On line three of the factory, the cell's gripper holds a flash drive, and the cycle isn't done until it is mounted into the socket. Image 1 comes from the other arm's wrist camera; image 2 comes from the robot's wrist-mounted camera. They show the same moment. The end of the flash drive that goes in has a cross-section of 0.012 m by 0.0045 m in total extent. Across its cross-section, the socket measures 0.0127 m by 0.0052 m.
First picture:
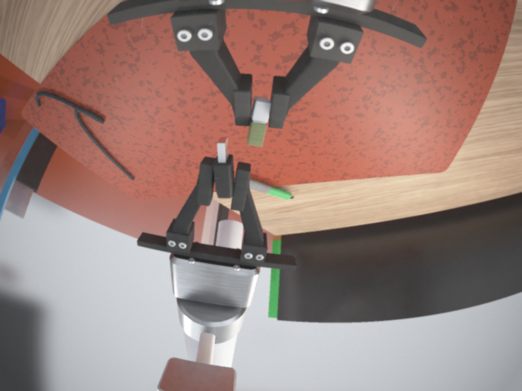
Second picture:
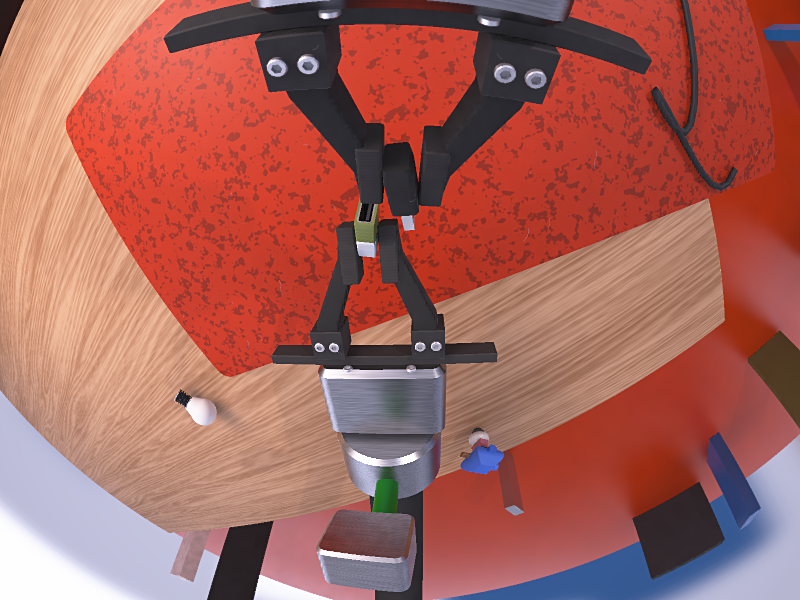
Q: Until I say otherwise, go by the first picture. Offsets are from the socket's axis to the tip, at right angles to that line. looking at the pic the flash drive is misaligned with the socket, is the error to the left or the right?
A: to the left
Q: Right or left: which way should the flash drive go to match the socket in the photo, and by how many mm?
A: Right, 18.5 mm
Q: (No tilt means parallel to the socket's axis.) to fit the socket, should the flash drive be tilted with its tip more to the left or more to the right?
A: right
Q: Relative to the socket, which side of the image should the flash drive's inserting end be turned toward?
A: Right
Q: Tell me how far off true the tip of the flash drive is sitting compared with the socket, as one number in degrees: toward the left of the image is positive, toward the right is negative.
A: 11°
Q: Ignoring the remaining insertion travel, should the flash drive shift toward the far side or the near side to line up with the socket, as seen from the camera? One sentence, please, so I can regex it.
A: It should shift toward the far side.
